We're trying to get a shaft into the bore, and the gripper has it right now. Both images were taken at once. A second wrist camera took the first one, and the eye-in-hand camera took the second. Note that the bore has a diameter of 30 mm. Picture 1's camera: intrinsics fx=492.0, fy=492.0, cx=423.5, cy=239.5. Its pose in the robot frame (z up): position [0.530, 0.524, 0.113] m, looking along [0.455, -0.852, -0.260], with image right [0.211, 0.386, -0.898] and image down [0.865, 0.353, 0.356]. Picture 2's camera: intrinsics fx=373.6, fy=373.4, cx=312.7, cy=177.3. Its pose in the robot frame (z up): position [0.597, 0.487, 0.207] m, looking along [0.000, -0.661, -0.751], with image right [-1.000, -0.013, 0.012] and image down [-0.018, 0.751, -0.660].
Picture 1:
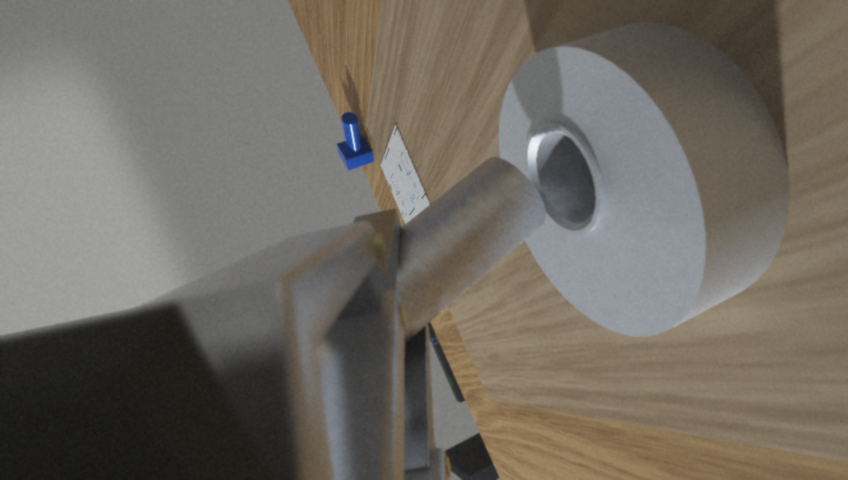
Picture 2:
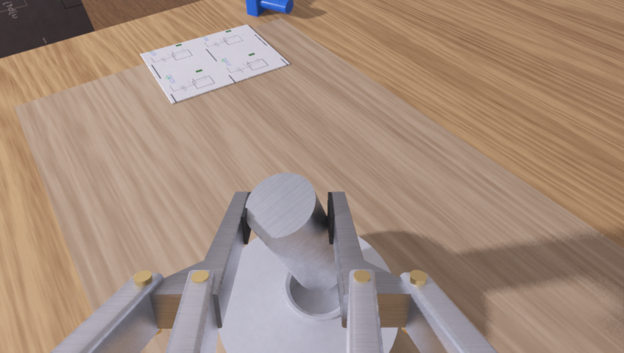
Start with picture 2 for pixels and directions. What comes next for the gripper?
Tilt the shaft's rear end 15 degrees to the right and 8 degrees away from the viewer, pivoting on its leading end. Move the shaft 0.33 cm toward the viewer. Then slide it straight in.
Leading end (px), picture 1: (513, 192)
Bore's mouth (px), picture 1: (558, 180)
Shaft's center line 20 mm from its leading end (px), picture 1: (466, 231)
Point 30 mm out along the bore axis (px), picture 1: (475, 212)
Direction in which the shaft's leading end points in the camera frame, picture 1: [0.75, -0.61, 0.23]
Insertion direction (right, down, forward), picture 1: [0.90, -0.36, 0.26]
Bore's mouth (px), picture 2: (318, 283)
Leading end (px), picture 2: (319, 263)
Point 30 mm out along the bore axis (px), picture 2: (320, 253)
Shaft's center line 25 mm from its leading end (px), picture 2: (306, 243)
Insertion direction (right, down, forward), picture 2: [-0.01, 0.66, 0.75]
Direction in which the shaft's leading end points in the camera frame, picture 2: [0.25, 0.54, 0.80]
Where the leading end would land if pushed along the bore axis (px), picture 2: (319, 277)
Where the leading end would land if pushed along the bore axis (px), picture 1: (552, 177)
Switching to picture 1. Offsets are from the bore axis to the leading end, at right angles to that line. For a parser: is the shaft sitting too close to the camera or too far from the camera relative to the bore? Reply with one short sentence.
It is too far from the camera.
